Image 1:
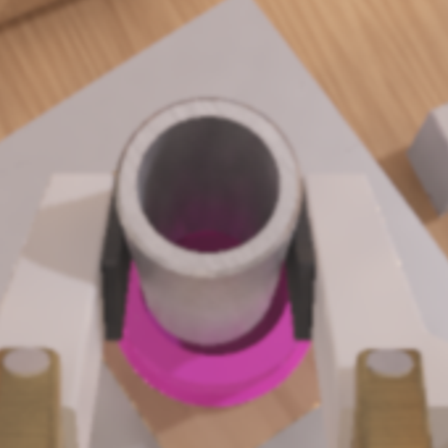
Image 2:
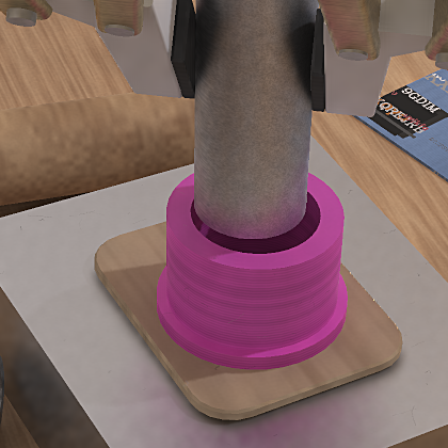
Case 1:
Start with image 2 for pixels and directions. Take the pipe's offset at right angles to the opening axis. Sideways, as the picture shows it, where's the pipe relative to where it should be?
Too far left
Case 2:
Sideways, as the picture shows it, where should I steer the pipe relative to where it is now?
Further right
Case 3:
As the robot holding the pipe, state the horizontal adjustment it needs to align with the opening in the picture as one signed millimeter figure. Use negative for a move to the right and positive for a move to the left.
-1.1 mm
